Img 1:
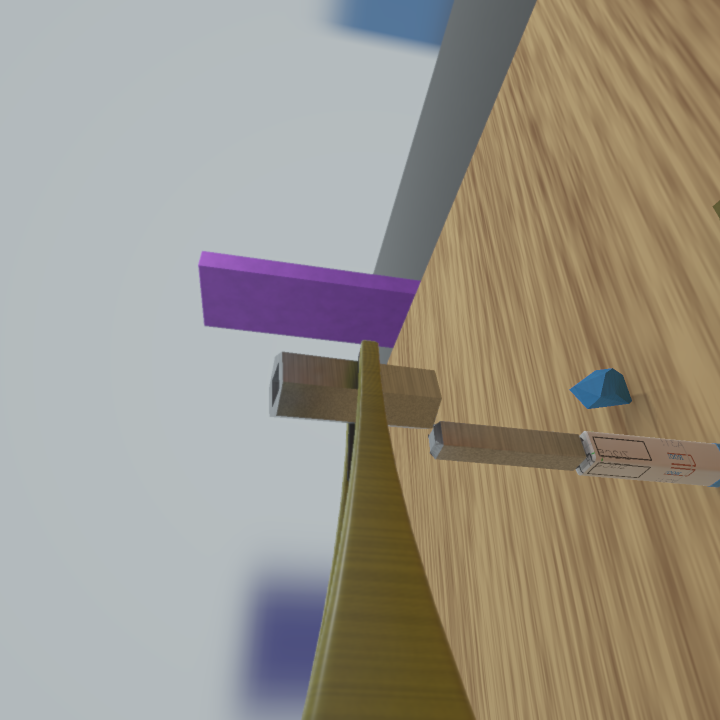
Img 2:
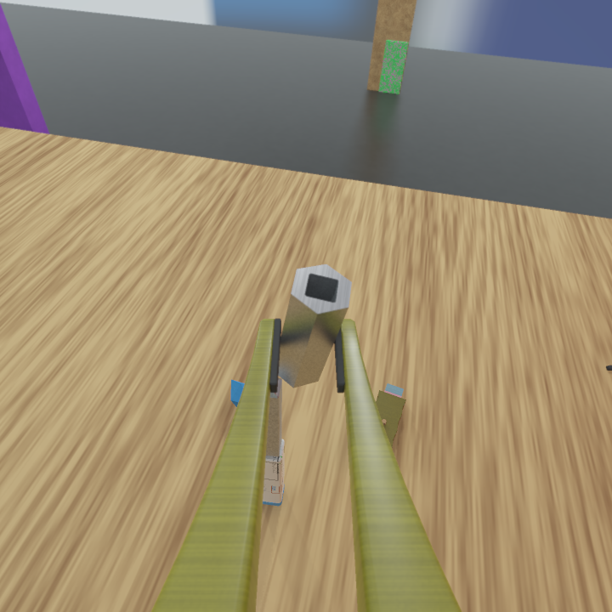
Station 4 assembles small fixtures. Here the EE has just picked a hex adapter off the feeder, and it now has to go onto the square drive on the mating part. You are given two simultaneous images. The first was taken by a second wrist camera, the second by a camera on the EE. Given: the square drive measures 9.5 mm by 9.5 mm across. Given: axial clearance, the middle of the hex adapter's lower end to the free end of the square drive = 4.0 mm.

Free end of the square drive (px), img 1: (431, 439)
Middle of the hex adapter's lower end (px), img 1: (426, 400)
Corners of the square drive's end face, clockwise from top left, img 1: (433, 423), (436, 443), (429, 456), (427, 435)
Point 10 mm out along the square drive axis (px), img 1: (402, 436)
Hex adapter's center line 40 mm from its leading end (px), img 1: (305, 387)
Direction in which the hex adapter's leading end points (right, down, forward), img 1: [0.94, 0.12, 0.33]
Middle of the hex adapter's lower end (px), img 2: (297, 365)
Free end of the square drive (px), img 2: (268, 384)
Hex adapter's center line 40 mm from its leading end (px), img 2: (316, 304)
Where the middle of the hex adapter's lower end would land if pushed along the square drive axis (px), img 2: (297, 371)
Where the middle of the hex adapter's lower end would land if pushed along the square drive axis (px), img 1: (438, 401)

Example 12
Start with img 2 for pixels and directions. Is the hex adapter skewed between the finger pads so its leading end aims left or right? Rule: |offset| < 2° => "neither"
Left

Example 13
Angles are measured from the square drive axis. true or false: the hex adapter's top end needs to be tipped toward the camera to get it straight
false

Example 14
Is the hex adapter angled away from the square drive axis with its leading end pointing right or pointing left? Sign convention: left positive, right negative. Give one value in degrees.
7

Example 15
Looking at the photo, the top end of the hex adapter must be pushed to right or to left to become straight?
left

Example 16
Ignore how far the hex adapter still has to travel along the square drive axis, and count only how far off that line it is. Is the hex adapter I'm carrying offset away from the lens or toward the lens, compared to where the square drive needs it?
It's offset away from the lens.

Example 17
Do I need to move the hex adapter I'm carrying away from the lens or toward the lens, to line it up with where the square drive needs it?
I need to move it toward the lens.

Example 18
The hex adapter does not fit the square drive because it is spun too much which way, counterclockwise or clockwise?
clockwise
